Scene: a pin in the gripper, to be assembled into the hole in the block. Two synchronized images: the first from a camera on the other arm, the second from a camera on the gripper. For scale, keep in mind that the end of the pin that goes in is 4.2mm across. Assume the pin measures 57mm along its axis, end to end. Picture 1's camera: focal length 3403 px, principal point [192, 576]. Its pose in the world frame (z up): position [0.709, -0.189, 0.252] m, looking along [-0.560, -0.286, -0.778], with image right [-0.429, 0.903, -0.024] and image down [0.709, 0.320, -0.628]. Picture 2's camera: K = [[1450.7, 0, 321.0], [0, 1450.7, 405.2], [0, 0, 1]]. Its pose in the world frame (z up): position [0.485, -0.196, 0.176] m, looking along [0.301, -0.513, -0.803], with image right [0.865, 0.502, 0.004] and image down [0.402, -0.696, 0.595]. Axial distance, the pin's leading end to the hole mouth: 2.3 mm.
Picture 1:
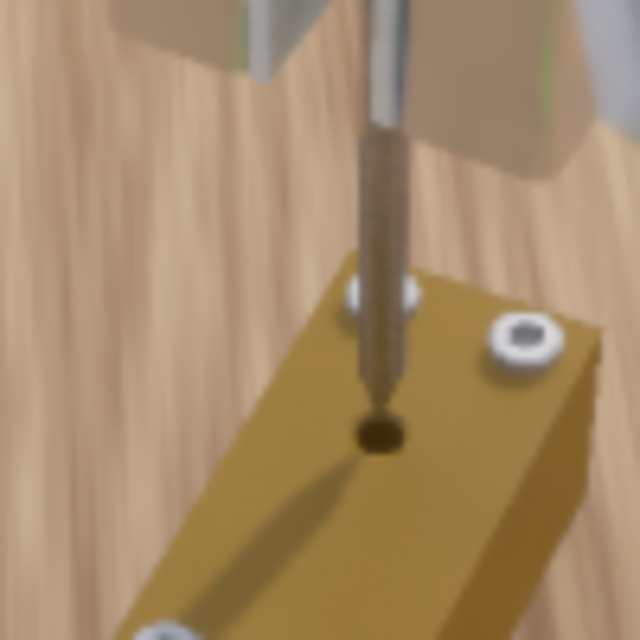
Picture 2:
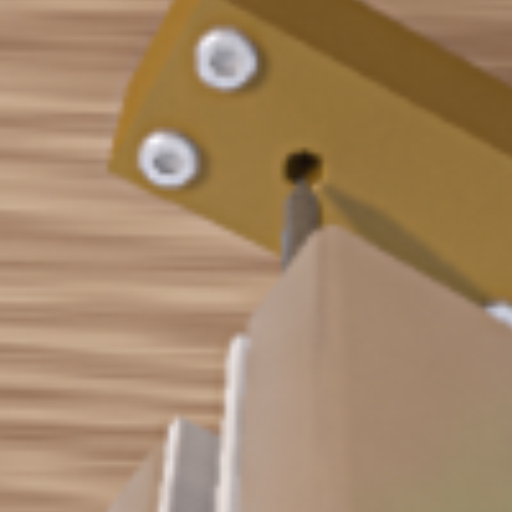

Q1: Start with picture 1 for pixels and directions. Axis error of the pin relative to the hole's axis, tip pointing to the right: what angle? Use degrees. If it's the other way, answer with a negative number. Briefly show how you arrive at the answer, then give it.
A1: Tip at [380, 414]
30 mm back along its center line: [385, 169]
If it were straight, that would be at [387, 170]
The difference has a component of 1.9 px to the left
At about 12.26 px/mm, that's 1.9 / 12.26 = 0.2 mm
Its back end leans asin(0.2 / 30) = 0° that way
Final answer: 0

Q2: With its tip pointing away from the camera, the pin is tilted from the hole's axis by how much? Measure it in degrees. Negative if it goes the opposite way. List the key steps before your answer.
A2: Tip at [380, 414]
30 mm back along its center line: [385, 169]
If it were straight, that would be at [387, 170]
The difference has a component of 0.7 px further from the camera
At about 8.61 px/mm, that's 0.7 / 8.61 = 0.1 mm
Its back end leans asin(0.1 / 30) = 0° that way
Final answer: 0

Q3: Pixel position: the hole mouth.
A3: [379, 433]

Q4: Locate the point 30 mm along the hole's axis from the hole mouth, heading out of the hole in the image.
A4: [386, 191]

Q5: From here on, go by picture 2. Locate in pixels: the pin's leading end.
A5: [303, 180]

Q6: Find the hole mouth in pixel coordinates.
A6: [304, 171]

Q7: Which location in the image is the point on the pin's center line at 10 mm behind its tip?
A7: [302, 223]

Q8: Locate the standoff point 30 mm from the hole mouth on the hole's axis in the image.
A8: [302, 310]

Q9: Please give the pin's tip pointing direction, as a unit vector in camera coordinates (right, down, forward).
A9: [0.00, -0.60, 0.80]

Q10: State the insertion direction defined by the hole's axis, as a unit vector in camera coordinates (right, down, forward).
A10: [0.00, -0.60, 0.80]

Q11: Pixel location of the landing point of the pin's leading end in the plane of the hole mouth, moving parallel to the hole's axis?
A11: [303, 171]

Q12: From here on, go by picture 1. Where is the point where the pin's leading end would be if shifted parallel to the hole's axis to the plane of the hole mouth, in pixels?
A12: [379, 432]

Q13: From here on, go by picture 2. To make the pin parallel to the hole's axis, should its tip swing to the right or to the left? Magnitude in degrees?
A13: 0 deg
